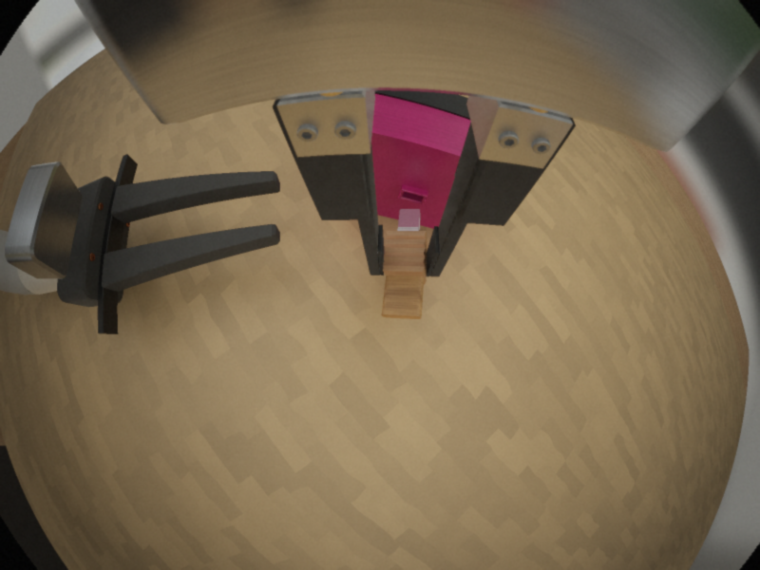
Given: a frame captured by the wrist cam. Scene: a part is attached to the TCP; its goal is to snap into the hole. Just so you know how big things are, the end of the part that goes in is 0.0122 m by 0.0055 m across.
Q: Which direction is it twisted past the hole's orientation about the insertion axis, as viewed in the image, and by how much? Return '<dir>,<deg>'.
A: counterclockwise,21
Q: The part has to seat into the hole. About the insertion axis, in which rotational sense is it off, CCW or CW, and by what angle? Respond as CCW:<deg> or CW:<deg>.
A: CCW:21
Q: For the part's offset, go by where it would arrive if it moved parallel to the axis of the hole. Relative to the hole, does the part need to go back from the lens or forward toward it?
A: Forward toward the lens, 2.3 mm.
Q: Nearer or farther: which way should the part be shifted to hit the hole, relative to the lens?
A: Nearer
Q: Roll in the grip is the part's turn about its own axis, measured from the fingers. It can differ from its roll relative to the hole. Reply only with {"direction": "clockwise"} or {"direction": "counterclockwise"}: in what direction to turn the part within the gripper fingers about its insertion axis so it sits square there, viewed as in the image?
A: {"direction": "clockwise"}
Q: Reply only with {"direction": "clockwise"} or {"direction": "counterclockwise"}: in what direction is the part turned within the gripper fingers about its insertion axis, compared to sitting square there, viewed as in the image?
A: {"direction": "counterclockwise"}
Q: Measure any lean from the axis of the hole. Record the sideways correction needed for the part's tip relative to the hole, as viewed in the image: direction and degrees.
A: Right, 4°
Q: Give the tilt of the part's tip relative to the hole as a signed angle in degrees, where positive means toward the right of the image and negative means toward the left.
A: -4°
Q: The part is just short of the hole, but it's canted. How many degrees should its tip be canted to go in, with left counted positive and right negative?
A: -4°
